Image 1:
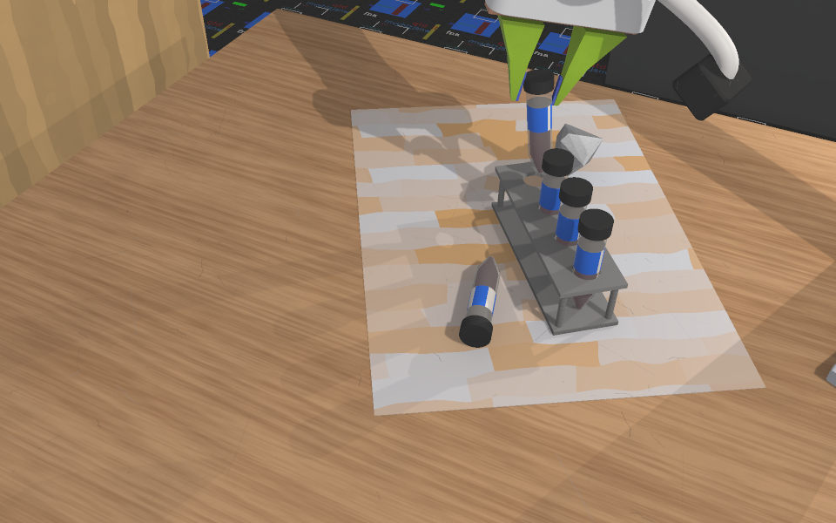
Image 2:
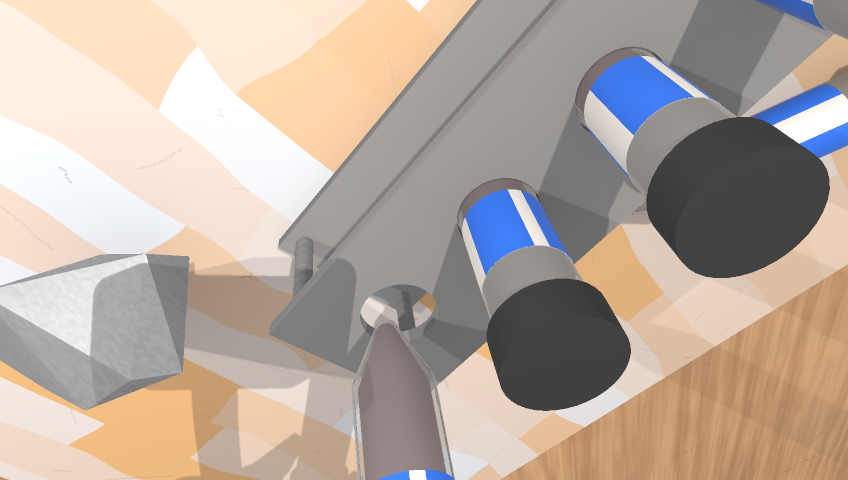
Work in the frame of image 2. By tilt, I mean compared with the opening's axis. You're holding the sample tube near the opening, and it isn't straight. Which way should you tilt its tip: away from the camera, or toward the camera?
away
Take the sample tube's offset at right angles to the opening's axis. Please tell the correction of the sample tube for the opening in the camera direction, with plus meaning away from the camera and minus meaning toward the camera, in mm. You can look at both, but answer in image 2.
+2.1 mm
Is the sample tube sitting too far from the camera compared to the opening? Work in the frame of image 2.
No
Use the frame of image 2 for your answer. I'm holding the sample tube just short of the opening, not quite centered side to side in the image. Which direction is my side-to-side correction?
Rightward.
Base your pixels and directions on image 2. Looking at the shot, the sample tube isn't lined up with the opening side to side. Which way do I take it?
Right
